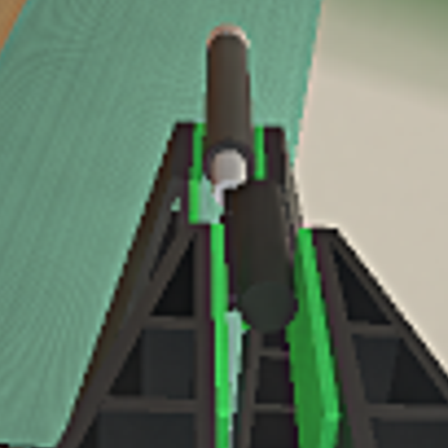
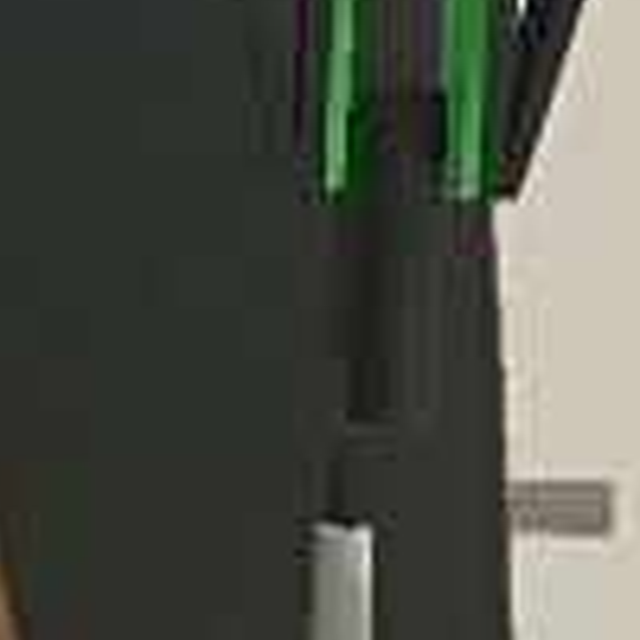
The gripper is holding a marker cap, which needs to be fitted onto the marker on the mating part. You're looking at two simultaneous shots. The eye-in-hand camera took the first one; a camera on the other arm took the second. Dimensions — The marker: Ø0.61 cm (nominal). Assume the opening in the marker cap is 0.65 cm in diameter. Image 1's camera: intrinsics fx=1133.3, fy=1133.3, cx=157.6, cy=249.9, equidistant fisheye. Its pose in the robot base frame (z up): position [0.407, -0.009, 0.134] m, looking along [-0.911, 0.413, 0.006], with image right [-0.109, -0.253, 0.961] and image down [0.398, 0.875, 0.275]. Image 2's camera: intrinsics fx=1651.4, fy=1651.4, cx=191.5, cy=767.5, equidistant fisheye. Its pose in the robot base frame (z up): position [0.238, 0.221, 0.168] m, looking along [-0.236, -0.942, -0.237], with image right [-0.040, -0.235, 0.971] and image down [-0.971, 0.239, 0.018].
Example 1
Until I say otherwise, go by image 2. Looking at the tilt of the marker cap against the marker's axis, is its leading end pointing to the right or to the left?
left
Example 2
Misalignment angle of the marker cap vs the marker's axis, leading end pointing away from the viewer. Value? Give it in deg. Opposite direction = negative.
+4.9
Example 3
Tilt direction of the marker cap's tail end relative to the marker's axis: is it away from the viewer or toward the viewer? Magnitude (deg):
4.9° toward
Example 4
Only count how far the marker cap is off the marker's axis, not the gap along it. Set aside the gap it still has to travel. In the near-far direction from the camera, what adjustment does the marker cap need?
Move it nearer the camera.
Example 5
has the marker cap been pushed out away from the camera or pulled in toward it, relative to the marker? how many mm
pushed out away from the camera, 4 mm
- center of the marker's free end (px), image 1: [229, 215]
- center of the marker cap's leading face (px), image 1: [257, 199]
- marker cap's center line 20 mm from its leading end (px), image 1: [263, 259]
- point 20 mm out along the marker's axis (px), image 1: [230, 267]
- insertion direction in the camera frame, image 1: [0.05, -0.41, 0.91]
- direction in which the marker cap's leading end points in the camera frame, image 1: [0.03, -0.49, 0.87]
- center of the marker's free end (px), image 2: [347, 430]
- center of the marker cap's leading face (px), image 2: [387, 421]
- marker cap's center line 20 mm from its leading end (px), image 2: [399, 222]
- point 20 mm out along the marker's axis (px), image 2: [351, 227]
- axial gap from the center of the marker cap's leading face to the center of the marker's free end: 1 mm
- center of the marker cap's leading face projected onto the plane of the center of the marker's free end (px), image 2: [387, 430]
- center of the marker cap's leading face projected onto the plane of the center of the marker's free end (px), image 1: [257, 197]
